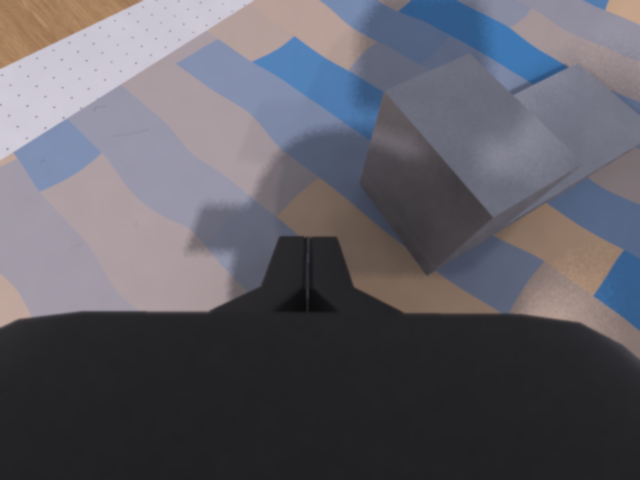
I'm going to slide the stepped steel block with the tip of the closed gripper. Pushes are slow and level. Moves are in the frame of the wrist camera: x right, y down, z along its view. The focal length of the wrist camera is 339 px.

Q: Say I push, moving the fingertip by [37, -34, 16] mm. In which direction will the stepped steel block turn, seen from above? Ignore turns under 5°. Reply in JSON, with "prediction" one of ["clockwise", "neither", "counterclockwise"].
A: {"prediction": "clockwise"}
